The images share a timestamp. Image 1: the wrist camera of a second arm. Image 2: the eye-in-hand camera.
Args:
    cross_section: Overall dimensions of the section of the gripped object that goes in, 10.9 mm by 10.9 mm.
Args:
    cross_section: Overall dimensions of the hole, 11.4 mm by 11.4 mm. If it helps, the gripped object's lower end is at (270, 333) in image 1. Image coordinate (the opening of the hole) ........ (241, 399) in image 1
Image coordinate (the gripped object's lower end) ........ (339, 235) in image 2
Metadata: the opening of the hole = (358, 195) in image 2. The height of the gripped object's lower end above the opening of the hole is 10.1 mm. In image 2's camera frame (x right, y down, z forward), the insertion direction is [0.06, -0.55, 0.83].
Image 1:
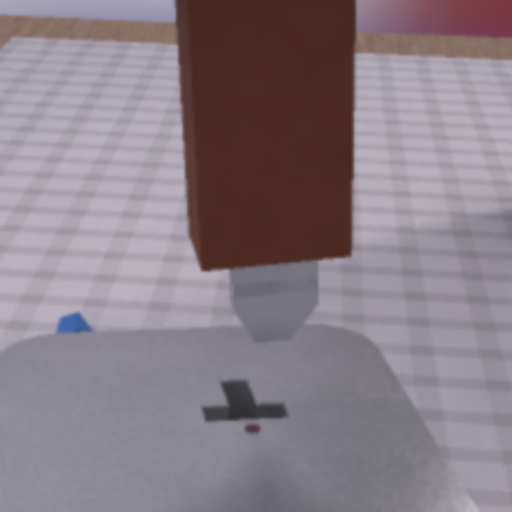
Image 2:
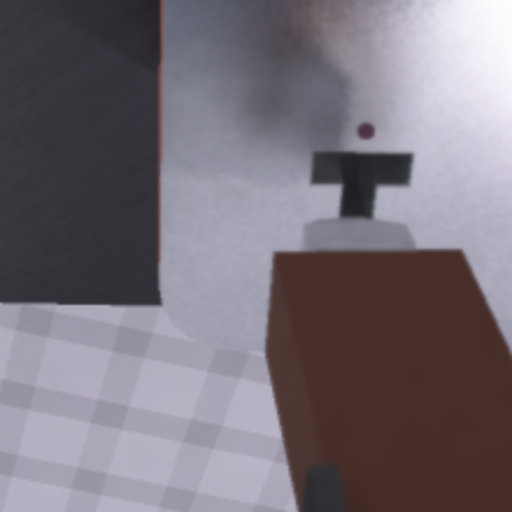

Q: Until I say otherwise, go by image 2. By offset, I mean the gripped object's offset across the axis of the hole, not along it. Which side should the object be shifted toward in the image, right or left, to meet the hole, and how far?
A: Right, 3.1 mm
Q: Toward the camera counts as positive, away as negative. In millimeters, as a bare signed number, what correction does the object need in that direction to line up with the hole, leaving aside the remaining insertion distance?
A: -1.6
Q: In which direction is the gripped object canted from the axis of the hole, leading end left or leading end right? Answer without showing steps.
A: left
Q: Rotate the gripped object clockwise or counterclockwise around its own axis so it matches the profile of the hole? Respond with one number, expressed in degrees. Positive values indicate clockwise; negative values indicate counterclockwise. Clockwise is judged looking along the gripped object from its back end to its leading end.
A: -1
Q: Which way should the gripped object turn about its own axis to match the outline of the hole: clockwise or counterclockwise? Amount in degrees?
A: counterclockwise, 1°
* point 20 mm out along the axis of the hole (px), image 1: (247, 263)
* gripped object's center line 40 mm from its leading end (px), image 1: (263, 25)
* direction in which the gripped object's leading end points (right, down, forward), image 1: [0.05, 0.84, 0.54]
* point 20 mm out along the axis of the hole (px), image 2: (380, 293)
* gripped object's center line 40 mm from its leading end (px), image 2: (423, 490)
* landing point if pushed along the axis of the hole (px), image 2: (330, 189)
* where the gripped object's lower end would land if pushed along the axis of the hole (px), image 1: (266, 400)
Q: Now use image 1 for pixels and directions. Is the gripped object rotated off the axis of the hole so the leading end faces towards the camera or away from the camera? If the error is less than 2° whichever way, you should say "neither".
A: neither
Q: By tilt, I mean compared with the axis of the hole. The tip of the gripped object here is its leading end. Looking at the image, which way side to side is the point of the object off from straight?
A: Right
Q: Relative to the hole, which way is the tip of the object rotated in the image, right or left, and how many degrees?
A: Right, 4 degrees
